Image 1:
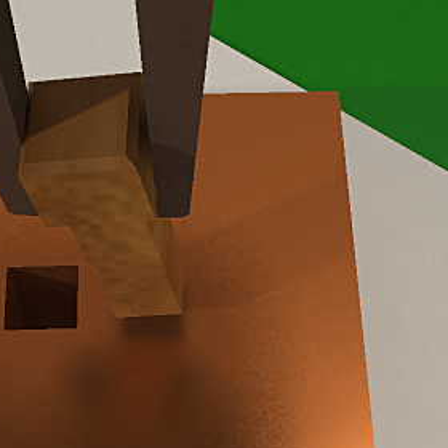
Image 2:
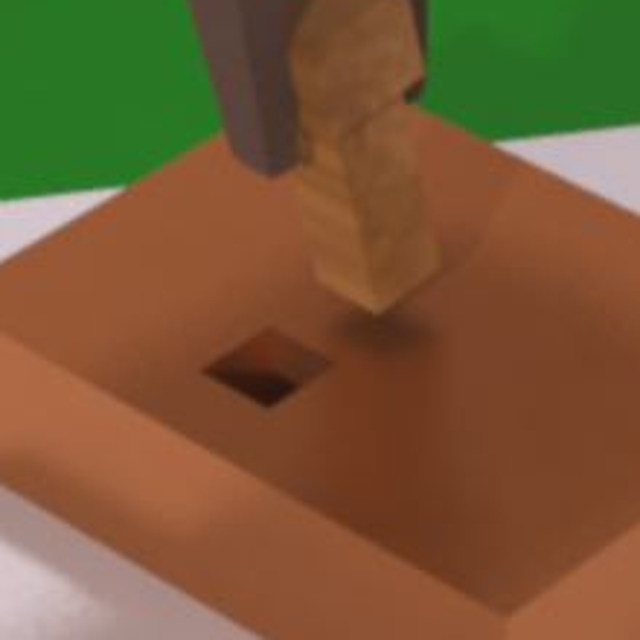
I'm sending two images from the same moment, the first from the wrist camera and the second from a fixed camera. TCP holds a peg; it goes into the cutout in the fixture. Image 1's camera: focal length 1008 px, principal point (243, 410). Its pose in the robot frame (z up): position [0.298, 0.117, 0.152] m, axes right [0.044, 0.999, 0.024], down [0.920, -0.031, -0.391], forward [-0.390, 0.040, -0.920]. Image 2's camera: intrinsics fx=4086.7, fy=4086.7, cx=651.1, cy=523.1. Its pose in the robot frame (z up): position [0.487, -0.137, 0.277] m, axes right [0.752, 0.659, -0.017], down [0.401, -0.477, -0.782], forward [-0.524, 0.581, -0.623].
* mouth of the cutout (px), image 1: (41, 297)
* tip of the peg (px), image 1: (150, 286)
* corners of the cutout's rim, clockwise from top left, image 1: (7, 267), (78, 265), (77, 328), (3, 330)
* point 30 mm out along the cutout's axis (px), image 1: (1, 171)
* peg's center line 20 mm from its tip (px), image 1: (116, 205)
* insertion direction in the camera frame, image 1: [-0.02, 0.39, 0.92]
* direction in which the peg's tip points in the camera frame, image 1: [0.13, 0.39, 0.91]
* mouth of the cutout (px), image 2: (269, 367)
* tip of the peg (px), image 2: (379, 274)
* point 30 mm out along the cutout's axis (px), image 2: (246, 127)
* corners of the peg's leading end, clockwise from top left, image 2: (318, 281), (380, 233), (440, 267), (378, 315)
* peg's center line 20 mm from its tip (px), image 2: (345, 130)
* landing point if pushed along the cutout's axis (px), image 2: (381, 302)
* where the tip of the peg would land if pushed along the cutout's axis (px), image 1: (152, 299)
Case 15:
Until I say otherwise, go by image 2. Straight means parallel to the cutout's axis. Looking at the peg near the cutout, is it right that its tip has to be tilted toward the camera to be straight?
Yes
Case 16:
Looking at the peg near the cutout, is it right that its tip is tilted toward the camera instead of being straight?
No
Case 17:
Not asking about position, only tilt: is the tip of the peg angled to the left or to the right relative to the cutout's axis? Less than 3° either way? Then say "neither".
right
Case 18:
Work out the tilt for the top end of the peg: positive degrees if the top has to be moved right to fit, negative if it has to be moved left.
+7°
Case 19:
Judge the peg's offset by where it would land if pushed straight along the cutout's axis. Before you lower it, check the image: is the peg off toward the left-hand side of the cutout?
No
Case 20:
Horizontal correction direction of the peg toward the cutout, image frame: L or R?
L
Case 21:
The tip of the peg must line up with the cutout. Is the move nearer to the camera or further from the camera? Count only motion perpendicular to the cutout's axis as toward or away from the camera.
nearer
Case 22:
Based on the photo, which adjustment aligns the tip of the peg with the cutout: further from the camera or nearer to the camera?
nearer
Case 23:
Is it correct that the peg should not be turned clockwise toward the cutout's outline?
Yes
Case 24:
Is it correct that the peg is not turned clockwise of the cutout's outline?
No
